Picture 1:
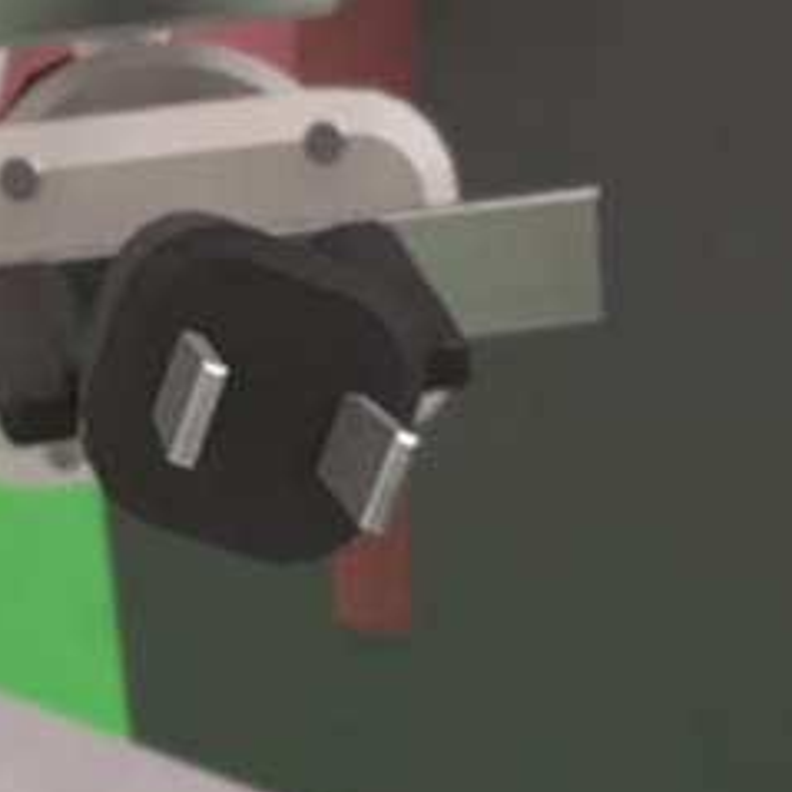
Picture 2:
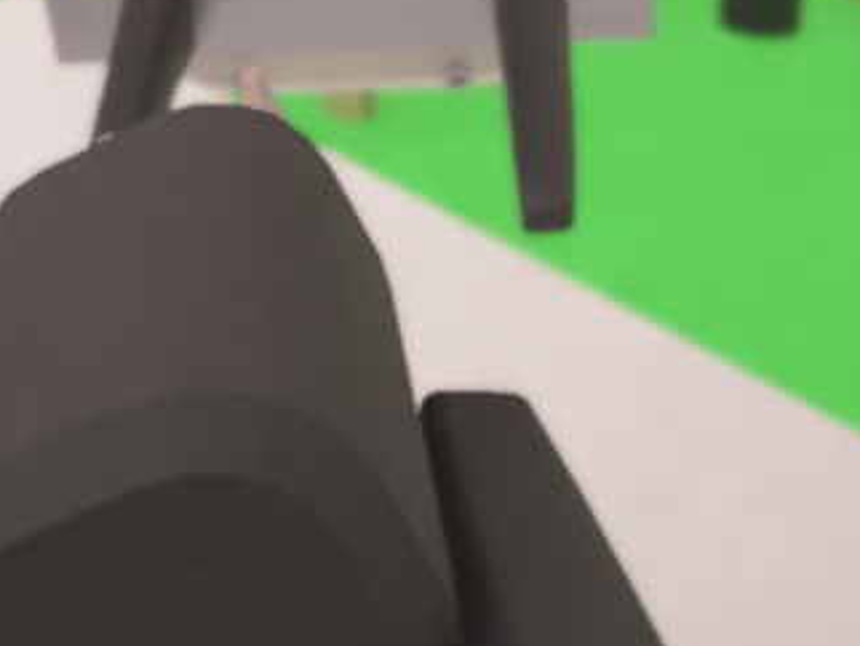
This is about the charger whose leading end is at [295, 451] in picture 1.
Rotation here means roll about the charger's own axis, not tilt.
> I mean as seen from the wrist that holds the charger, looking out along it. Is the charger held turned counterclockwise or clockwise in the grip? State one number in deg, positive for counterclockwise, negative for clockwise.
27
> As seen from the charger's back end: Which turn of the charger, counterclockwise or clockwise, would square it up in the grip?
Clockwise
